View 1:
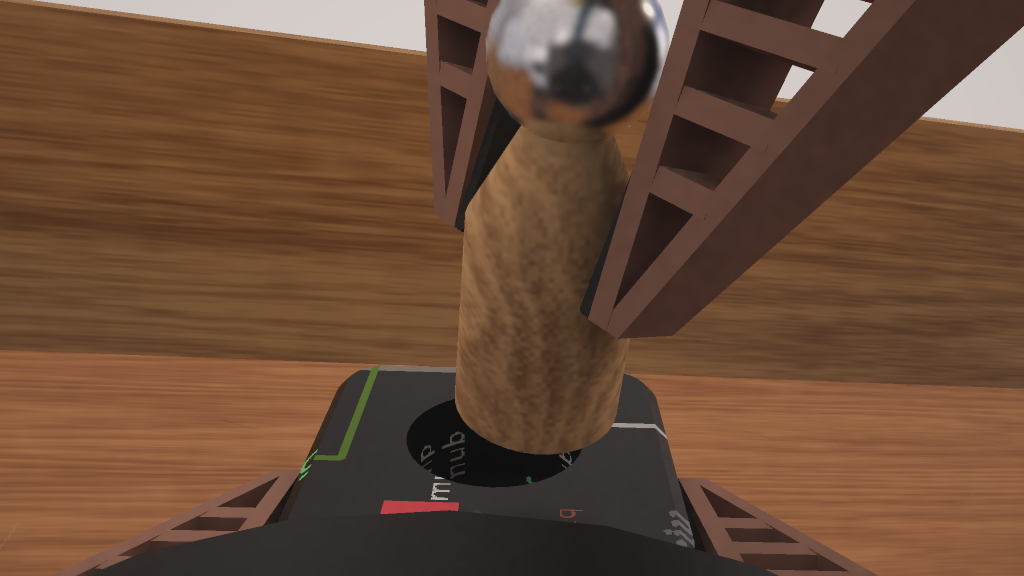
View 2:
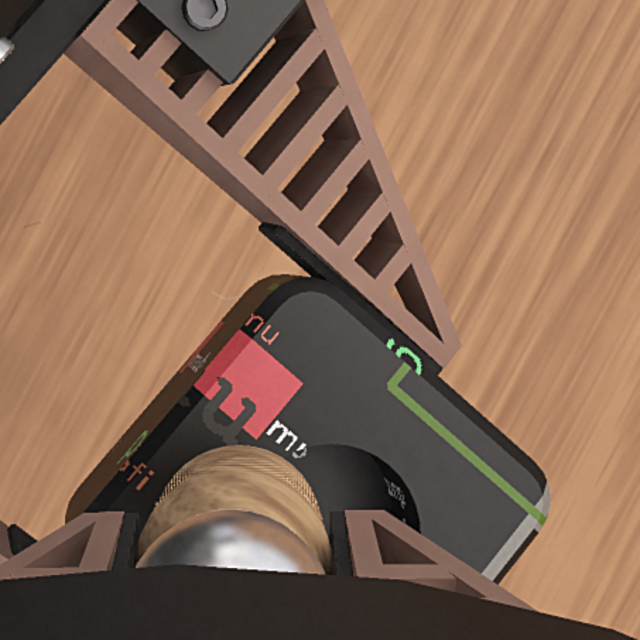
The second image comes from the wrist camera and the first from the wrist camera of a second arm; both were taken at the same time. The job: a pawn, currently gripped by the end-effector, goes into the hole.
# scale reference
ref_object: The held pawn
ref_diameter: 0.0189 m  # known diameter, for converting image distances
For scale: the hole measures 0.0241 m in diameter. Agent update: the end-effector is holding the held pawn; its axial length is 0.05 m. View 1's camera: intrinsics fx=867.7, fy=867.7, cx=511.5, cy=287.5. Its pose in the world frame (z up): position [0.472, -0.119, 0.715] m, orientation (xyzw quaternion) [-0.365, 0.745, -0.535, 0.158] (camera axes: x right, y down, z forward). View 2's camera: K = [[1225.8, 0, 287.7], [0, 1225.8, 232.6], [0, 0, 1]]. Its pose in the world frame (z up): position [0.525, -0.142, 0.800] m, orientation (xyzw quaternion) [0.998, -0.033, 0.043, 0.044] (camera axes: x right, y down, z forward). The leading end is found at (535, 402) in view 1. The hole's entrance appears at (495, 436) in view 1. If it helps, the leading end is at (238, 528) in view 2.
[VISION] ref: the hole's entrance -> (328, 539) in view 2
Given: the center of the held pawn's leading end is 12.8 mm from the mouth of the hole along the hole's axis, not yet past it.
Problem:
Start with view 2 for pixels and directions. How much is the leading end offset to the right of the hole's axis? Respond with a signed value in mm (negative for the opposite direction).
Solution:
-13.5

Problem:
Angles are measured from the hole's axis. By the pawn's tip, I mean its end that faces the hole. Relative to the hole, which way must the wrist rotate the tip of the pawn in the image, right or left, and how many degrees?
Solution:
Left, 10 degrees

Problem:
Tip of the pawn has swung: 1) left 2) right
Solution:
2

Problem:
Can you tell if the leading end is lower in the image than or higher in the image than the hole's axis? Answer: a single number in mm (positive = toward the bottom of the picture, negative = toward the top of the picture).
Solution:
-4.9

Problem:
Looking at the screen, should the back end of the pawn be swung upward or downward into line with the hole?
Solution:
downward
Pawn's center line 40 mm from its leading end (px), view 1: (575, 63)
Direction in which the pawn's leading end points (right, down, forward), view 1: [-0.08, 0.85, 0.51]
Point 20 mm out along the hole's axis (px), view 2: (369, 582)
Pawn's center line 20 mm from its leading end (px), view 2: (234, 564)
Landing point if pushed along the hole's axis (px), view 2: (222, 505)
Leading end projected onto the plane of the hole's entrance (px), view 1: (532, 494)

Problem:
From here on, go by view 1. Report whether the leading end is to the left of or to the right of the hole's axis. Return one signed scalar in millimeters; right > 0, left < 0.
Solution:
5.0
